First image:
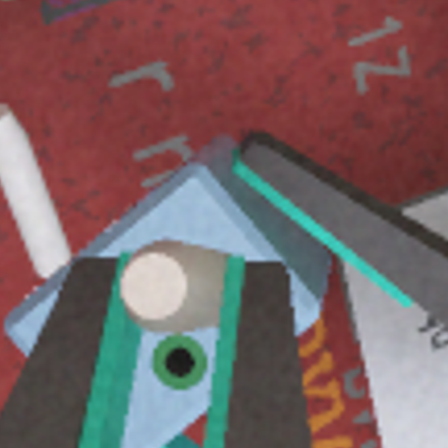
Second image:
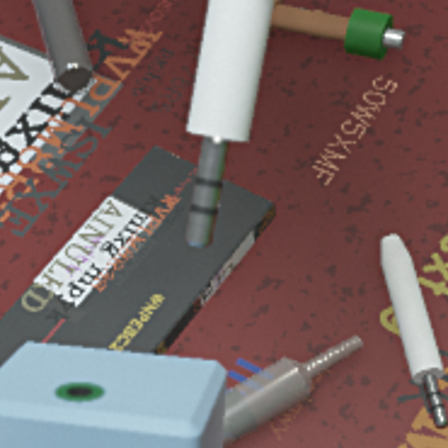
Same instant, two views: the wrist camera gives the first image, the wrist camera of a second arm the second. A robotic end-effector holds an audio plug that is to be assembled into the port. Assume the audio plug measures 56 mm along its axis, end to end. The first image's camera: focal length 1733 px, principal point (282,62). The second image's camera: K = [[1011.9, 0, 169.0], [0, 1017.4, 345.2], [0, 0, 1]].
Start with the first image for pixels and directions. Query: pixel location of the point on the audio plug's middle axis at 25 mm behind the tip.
(201,288)
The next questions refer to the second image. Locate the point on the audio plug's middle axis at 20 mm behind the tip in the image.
(226,87)
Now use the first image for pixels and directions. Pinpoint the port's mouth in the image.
(179,362)
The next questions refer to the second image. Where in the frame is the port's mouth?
(79,392)
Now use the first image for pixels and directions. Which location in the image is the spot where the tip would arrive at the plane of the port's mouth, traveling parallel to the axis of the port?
(245,257)
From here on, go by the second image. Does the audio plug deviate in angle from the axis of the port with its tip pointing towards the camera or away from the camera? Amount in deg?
7° towards
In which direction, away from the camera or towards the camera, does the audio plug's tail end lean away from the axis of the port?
away
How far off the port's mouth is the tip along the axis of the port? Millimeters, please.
20.3 mm
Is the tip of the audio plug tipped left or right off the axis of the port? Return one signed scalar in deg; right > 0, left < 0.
-9
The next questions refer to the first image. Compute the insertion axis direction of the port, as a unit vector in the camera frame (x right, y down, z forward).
[0.07, -0.06, 1.00]
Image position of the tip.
(229,289)
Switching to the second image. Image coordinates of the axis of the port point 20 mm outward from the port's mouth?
(79,247)
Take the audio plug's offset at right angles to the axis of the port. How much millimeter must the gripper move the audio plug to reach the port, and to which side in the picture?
15.3 mm to the left
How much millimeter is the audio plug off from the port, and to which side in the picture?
15.3 mm to the right
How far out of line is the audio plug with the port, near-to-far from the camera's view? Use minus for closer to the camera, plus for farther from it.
+1.3 mm
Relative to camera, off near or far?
Far
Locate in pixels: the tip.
(197,245)
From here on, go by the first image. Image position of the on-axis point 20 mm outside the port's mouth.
(156,403)
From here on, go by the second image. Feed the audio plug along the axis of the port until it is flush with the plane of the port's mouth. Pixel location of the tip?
(192,390)
